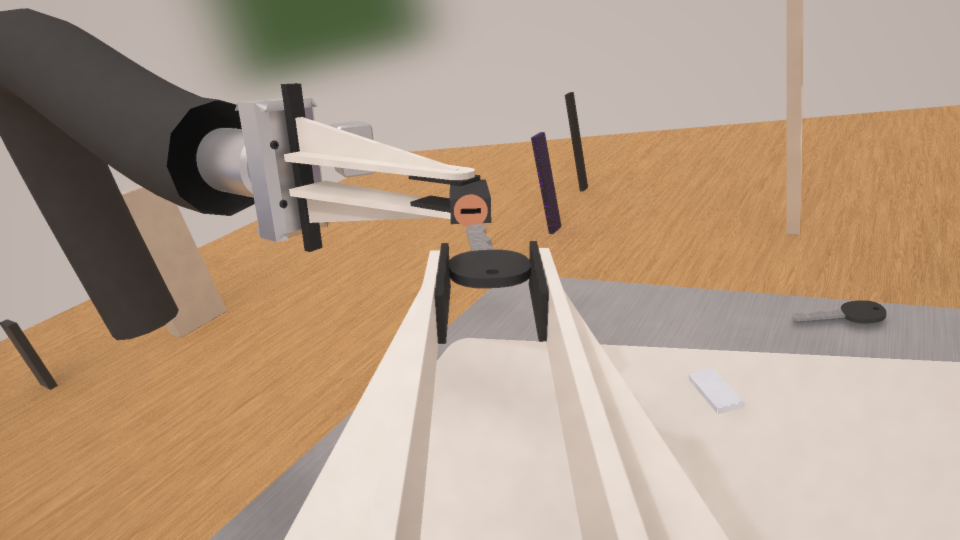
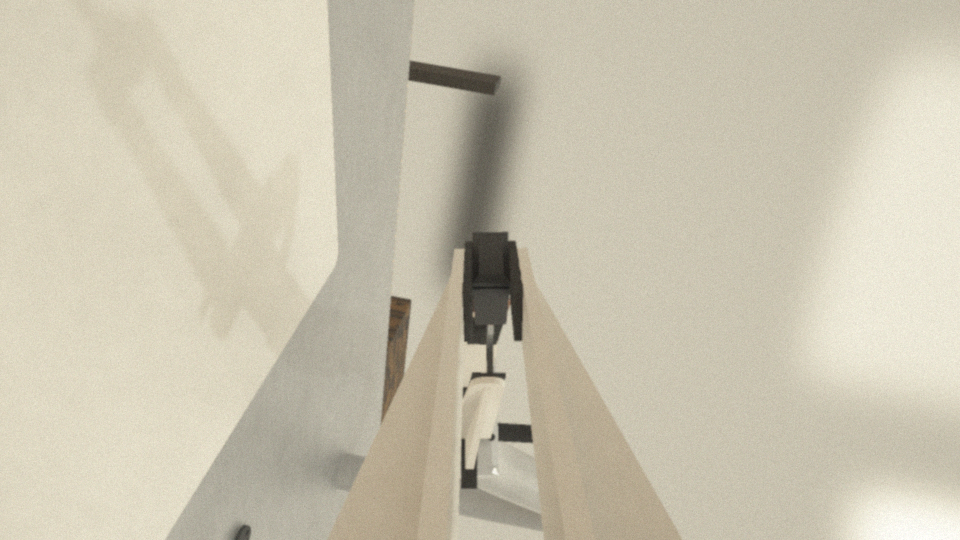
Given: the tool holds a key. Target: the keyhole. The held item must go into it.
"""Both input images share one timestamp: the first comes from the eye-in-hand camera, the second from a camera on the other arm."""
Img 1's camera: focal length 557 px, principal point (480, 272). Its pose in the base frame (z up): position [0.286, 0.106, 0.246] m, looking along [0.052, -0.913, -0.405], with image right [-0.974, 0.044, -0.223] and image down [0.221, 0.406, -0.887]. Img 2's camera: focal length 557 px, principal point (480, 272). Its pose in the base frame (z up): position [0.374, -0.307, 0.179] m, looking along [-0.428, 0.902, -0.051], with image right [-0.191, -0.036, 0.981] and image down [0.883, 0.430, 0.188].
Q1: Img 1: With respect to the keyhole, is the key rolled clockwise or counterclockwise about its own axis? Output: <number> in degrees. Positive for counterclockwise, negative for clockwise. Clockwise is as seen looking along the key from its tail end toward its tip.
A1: 0

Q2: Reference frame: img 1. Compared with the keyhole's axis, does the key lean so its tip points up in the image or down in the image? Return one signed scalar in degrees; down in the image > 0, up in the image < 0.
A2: 0

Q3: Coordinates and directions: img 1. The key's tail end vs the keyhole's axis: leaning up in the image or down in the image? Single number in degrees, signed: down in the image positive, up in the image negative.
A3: 0

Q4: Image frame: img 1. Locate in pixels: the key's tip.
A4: (476, 226)

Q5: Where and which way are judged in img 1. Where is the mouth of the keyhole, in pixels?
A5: (470, 211)

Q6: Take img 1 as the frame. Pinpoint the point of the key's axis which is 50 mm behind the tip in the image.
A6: (491, 274)

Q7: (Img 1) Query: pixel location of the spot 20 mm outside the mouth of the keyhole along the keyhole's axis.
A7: (472, 224)

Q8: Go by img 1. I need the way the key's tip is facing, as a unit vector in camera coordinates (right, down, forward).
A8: [-0.10, -0.36, 0.93]

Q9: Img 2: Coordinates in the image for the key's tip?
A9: (490, 322)

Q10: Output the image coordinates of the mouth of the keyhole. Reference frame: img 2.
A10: (490, 302)

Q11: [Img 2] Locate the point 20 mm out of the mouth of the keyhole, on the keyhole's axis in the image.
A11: (490, 321)

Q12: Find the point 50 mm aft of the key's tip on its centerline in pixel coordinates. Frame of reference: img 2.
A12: (489, 352)

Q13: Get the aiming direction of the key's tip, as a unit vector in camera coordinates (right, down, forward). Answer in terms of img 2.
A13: [-0.01, -0.38, -0.93]

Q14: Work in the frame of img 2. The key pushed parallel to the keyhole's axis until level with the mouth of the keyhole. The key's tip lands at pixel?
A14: (490, 299)

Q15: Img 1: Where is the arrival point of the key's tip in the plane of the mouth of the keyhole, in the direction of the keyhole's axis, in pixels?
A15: (473, 210)
